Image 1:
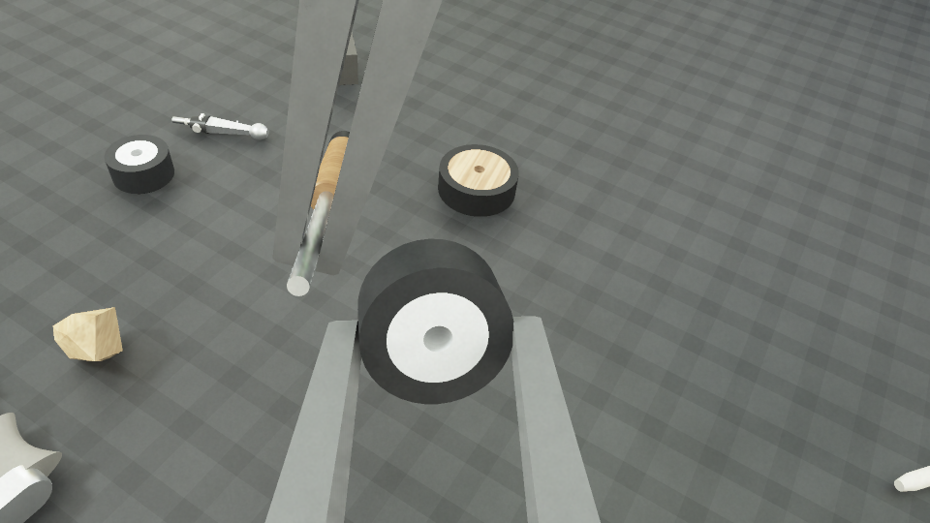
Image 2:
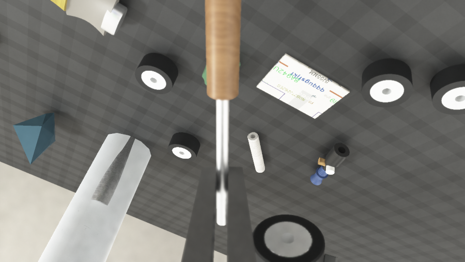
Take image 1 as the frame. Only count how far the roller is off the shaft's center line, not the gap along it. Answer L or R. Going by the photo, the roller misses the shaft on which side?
R

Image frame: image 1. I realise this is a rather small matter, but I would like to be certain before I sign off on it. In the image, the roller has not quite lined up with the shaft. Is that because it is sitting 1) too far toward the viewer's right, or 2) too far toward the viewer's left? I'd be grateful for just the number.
1

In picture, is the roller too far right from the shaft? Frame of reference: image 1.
Yes

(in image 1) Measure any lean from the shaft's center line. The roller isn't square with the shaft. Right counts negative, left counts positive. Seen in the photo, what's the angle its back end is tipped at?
-5°

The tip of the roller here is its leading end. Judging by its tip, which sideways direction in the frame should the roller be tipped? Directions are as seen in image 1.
Right
